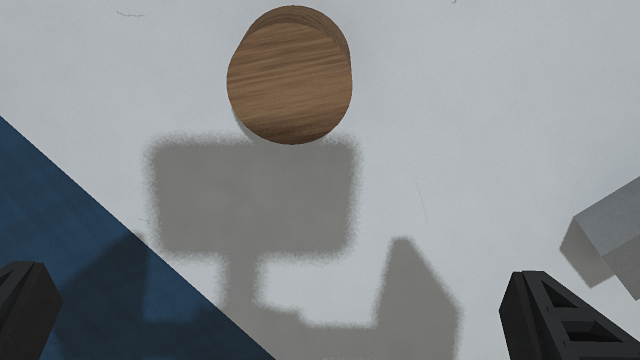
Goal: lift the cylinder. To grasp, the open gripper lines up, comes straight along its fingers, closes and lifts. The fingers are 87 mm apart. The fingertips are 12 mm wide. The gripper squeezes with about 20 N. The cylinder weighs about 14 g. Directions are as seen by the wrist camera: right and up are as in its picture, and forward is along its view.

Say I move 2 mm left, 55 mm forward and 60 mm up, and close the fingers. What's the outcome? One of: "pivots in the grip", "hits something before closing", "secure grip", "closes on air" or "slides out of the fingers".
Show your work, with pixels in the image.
Open fingertips: [135, 43] and [435, 47]
Their height above the table: 10 mm
Way in: clear.
The fingers overlap it by 16 mm from their tips.
Width at the pads: 34 mm
Once gripped, the pads press on it head-on.
Weight: about 14 g
Center of mass: [292, 73]
The pads can hold that.
Answer: secure grip

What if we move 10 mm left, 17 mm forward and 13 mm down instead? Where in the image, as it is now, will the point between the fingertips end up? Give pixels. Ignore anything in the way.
[238, 328]

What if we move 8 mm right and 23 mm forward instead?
[319, 266]
